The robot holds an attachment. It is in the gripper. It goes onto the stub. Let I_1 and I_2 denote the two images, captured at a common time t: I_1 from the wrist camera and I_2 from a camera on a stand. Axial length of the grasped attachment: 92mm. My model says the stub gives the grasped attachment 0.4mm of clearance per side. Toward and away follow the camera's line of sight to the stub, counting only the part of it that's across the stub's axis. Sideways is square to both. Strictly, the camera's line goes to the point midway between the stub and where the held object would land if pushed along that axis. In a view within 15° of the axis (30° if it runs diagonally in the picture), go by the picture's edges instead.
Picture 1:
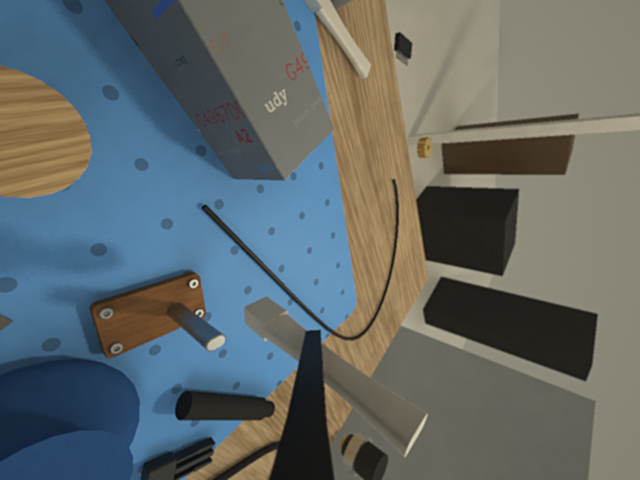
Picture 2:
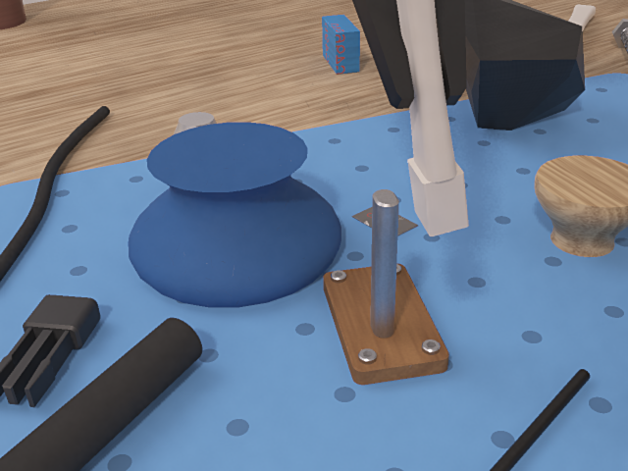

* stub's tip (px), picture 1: (216, 343)
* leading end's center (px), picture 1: (255, 309)
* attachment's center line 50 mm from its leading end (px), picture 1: (325, 363)
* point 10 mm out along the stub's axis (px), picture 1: (226, 351)
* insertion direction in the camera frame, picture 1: [-0.74, -0.16, 0.66]
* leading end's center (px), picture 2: (441, 218)
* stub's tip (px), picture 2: (385, 196)
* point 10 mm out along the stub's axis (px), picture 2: (386, 167)
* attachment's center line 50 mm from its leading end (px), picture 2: (420, 49)
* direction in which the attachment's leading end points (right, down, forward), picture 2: [0.19, 0.81, 0.55]
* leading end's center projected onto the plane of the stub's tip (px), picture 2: (440, 229)
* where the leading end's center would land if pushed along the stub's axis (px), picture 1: (251, 307)
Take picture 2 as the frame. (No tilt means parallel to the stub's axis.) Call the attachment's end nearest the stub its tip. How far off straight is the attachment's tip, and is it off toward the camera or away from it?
3.5°, away from the camera
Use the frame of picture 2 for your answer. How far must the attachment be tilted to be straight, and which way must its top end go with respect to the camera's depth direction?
3.5 degrees, top end away from the camera
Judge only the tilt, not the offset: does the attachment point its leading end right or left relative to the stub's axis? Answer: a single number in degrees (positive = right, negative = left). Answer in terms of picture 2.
9.2
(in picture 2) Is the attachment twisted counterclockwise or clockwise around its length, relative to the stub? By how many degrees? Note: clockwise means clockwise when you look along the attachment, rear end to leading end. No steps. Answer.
0.0°
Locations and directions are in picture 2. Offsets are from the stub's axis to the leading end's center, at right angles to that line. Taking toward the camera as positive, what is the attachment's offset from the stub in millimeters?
18.0 mm
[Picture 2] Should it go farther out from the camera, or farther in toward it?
Farther out from the camera, 18.0 mm.
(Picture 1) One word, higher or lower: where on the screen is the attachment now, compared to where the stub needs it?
higher
